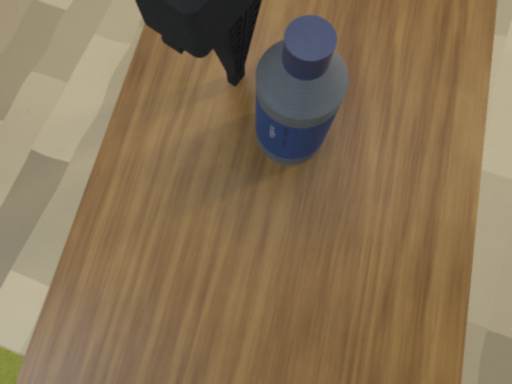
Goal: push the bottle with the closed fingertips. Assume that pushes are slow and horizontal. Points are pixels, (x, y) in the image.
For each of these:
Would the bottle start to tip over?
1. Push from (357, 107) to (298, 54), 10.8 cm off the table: Yes
